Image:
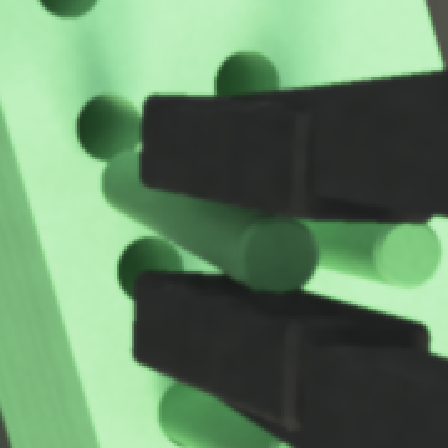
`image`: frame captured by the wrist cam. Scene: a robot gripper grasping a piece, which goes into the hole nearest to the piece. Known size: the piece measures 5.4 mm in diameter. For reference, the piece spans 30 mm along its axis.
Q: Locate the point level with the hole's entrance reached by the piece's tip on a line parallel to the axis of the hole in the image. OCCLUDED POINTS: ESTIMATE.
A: [107, 176]
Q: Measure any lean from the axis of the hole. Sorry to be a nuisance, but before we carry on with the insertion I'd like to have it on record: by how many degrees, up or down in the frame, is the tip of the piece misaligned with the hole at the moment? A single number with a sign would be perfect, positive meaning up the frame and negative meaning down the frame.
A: +5°
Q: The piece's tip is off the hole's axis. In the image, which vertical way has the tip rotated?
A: Up
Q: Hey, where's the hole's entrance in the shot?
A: [109, 127]
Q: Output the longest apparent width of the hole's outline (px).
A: 70 px
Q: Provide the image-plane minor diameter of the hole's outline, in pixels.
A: 67 px
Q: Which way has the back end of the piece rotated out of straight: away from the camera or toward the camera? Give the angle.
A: Toward the camera, 6°
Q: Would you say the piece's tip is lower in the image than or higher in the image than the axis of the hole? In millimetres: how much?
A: Lower, 4.1 mm
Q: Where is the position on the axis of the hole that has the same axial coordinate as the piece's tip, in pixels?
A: [133, 131]
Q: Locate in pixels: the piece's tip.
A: [132, 181]
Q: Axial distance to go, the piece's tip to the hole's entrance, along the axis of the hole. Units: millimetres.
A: 4.5 mm
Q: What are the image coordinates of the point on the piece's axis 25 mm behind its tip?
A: [251, 242]
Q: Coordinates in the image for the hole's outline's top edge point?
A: [115, 93]
